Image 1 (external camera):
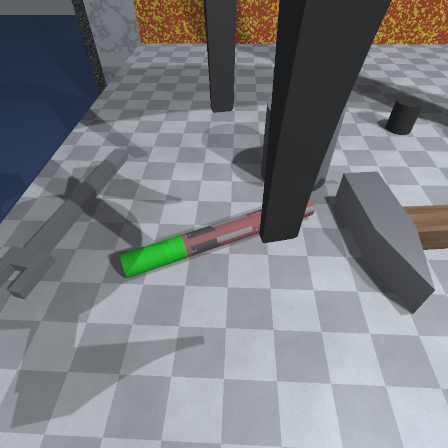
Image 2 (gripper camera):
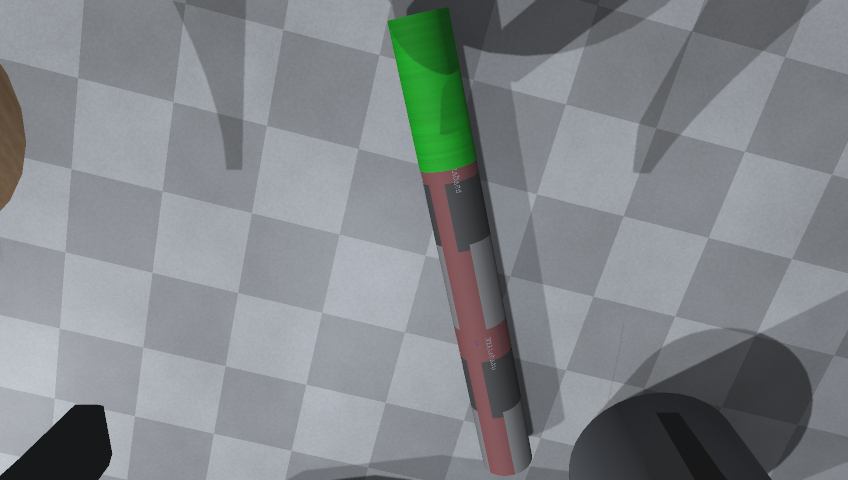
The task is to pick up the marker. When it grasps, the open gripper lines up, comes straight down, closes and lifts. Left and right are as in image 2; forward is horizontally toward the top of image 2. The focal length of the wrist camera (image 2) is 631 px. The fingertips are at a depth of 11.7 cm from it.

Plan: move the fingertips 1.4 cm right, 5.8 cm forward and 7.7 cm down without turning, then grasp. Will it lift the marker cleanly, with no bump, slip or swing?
Yes

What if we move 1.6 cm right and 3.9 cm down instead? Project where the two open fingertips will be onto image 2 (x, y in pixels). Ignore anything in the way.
[251, 333] and [662, 338]

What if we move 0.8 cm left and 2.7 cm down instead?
[132, 357] and [575, 363]

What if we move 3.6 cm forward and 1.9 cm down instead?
[125, 217] and [638, 222]
